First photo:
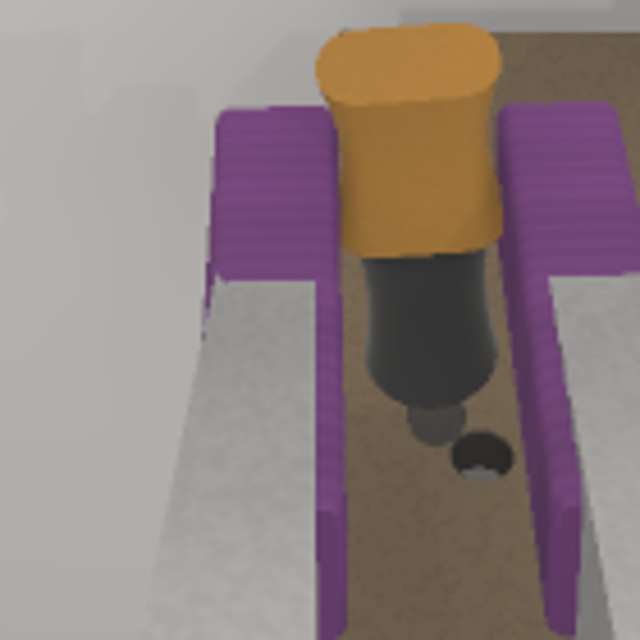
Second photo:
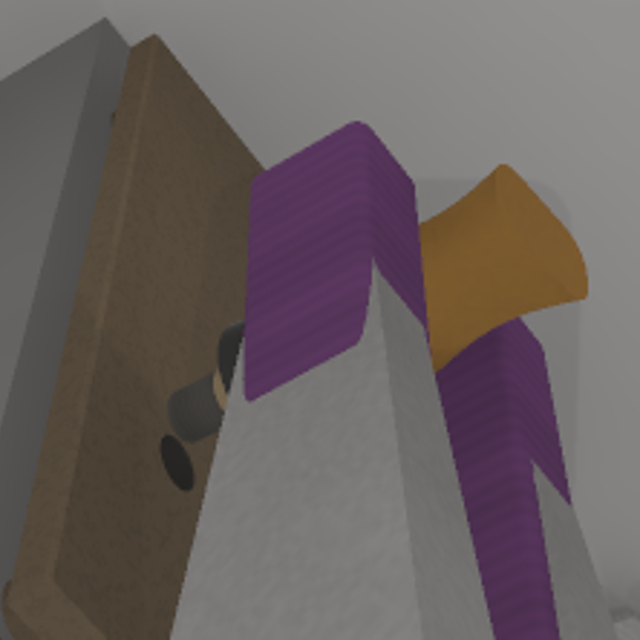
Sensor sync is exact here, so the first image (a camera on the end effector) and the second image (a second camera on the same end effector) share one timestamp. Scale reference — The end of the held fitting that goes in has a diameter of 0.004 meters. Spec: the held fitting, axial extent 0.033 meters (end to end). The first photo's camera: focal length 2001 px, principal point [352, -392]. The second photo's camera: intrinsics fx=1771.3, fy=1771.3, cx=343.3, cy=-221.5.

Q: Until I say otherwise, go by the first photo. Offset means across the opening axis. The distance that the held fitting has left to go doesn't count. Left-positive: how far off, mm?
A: 3 mm
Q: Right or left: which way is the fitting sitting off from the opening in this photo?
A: left
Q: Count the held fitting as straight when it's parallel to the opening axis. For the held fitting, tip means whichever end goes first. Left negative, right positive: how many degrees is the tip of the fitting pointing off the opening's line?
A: 3.6°
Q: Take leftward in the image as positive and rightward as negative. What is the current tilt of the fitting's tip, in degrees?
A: -3.6°
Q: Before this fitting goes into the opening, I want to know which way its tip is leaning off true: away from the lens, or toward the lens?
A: Away from the lens
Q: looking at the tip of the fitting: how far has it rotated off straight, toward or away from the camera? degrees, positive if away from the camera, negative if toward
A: +7.7°
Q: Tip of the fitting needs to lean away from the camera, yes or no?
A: No
